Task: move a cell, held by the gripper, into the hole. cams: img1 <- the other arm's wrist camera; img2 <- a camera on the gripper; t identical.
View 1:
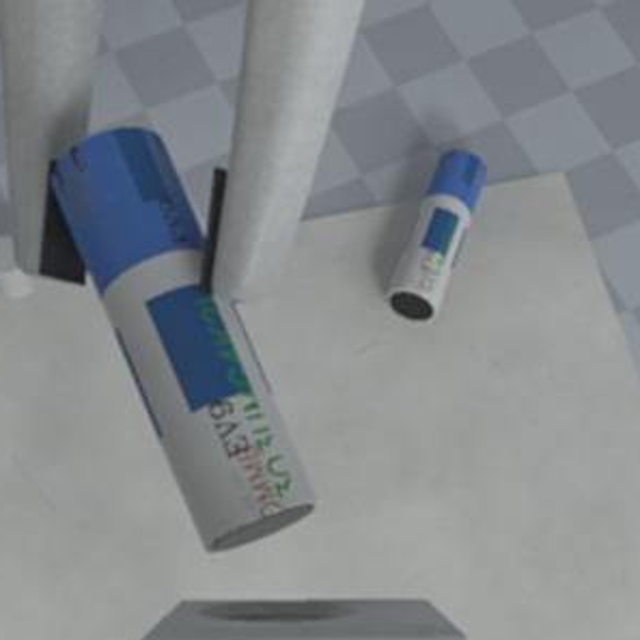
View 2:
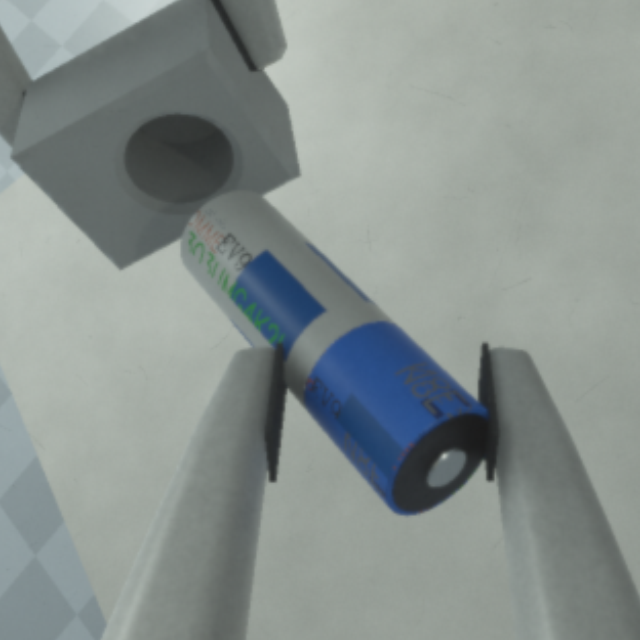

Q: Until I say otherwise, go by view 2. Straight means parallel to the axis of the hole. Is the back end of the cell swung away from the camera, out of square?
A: No
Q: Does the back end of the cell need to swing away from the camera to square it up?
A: Yes
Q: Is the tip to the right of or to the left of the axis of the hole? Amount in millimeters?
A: right, 9 mm
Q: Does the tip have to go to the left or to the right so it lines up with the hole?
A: left
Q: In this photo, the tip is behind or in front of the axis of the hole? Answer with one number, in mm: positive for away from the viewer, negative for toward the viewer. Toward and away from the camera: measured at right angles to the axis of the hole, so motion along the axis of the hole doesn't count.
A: +9
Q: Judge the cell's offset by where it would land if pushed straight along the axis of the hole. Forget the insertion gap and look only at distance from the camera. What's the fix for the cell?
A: Move it toward the camera.
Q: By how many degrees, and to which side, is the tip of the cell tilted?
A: 25° to the left
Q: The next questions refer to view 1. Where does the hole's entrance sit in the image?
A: (279,610)
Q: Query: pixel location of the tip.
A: (263,529)
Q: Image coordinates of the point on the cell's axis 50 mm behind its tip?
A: (151,266)
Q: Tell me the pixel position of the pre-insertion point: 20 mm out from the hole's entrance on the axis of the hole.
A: (278,483)
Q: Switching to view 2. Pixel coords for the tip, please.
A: (228,235)
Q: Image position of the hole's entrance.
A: (179,164)
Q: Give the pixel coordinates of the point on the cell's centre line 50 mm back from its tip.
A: (369,385)
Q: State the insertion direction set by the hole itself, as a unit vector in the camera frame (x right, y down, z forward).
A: [-0.19, -0.59, 0.78]
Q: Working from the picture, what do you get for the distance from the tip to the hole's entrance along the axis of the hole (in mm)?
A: 12 mm
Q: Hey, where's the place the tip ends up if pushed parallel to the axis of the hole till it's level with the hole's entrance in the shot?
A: (225,199)
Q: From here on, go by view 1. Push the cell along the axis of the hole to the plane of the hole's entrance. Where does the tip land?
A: (264,601)
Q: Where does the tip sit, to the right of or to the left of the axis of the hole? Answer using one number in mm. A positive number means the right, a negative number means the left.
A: -2
